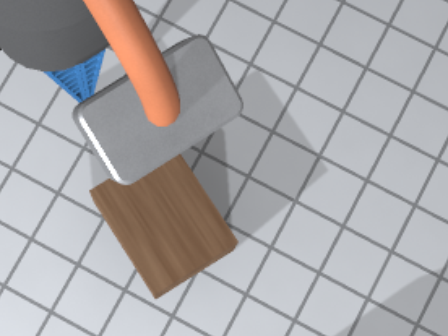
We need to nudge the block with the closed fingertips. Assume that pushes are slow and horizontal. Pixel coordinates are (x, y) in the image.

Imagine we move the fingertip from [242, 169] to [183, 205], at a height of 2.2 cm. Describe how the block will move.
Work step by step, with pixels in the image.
In the image, it goes mostly left.
The center of mass is at [163, 221].
The push's line passes through the center of mass.
Pushing left, through the center of mass, slides it with almost no turn.
Answer: It slides along with almost no turn.
